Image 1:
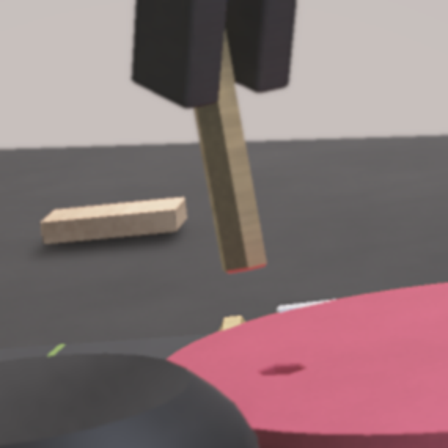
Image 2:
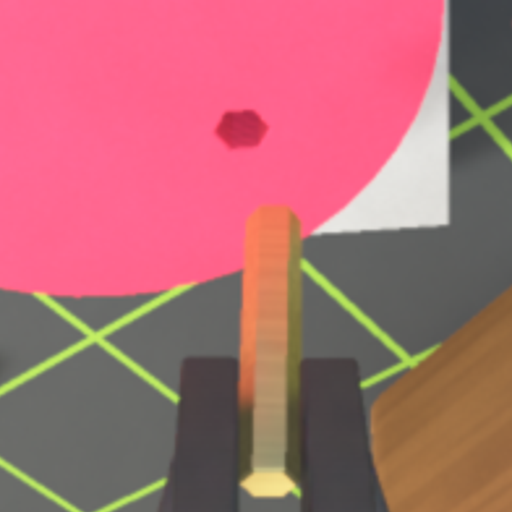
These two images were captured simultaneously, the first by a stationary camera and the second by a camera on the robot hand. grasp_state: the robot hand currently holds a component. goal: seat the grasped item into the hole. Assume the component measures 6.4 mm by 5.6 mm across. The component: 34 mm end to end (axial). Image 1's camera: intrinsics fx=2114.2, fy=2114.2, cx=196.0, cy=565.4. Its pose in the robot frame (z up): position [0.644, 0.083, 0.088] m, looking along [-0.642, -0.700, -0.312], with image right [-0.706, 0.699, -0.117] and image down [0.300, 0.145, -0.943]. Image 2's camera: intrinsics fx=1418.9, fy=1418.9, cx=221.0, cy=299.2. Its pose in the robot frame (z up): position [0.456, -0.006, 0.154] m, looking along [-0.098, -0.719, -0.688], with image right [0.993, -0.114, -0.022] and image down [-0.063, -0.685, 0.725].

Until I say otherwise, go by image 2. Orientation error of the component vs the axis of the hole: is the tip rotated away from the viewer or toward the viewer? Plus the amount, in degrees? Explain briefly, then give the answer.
If it were straight, the component would be seen about 43° from end-on
It's seen about 51° from end-on
Its rear end leans 51 - 43 = 8° away from the viewer, so its tip points toward the viewer
Answer: 8° toward
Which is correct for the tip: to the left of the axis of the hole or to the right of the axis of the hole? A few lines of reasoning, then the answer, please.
Tip at (273, 218), hole at (242, 130)
Gap along the axis ≈ 14.5 mm
Pushed straight in, it lands at (273, 136)
Its miss has a component of 31.1 px to the right
Scale that way ≈ 8.29 px/mm
Offset = 31.1 / 8.29 = 3.8 mm
Answer: right
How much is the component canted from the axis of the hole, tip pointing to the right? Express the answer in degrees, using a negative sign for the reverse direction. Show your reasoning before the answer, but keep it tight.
Tip at (273, 218)
30 mm back along its center line: (269, 448)
If it were straight, that would be at (274, 426)
The difference has a component of 5.5 px to the left
At about 9.97 px/mm, that's 5.5 / 9.97 = 0.6 mm
Its rear end leans asin(0.6 / 30) = 1° that way, so its tip points to the right
Answer: 1
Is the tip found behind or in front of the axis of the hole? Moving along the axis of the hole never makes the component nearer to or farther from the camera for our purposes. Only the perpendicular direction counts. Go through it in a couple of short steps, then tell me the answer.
Image 2: tip at (273, 218), hole at (242, 130)
Image 1: tip at (245, 269), hole at (281, 369)
Let g be the gap along the axis, d the offset away from image 2's camera, and s the offset to the right in image 2
s ≈ 3.7 mm
In image 2 it looks 9.9 mm out along the axis: 0.64 g + 0.77 d - 0.01 s = 9.9
In image 1 it looks 13.7 mm out along the axis: 0.97 g + 0.18 d - 0.15 s = 13.7
Solving: g = 14.5 mm, d = 0.8 mm
Answer: behind
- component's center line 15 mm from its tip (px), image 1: (224, 157)
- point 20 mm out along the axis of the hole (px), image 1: (265, 224)
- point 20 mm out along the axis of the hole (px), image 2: (240, 247)
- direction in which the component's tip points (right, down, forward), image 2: [0.04, -0.81, 0.59]
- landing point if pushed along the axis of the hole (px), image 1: (256, 375)
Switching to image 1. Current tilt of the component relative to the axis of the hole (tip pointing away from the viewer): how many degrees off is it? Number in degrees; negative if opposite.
-6
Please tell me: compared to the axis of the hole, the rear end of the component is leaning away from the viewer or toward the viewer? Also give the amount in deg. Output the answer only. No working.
6° away
